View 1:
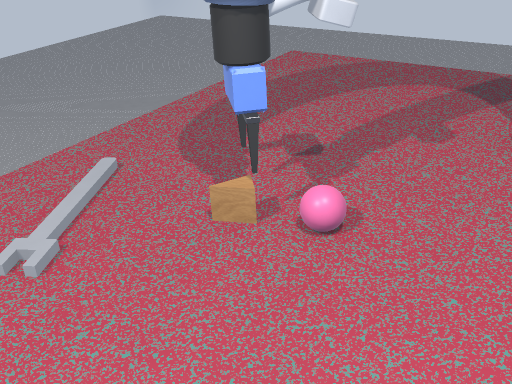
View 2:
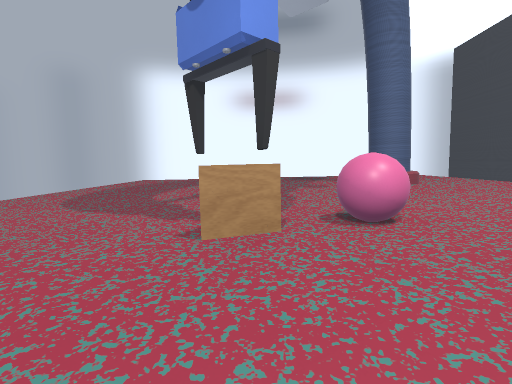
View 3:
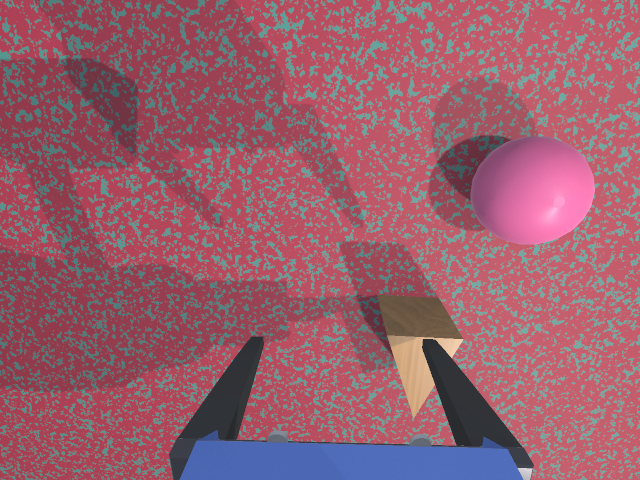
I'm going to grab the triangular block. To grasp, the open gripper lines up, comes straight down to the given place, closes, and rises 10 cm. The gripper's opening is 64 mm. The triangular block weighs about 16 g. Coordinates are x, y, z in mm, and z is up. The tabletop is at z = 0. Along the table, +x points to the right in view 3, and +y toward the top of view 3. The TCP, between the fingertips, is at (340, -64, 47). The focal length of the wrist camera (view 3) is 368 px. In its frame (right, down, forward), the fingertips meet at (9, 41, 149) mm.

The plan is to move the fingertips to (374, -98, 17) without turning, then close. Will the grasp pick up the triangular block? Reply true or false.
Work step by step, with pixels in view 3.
Open fingertips: (343, 365) and (470, 367)
Their height above the table: 17 mm
Way in: clear.
The fingers overlap it by 22 mm from their tips.
Width at the pads: 10 mm
Once gripped, the pads press on it about 20° from head-on.
Weight: about 16 g
Center of mass: (412, 340), 17 mm horizontally from the middle of where it's gripped
The pads can hold that.
Answer: true

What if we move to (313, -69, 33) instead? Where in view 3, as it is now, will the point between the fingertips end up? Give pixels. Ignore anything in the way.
(280, 330)

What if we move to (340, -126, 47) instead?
(339, 459)

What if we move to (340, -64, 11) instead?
(340, 300)

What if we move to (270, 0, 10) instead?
(187, 169)
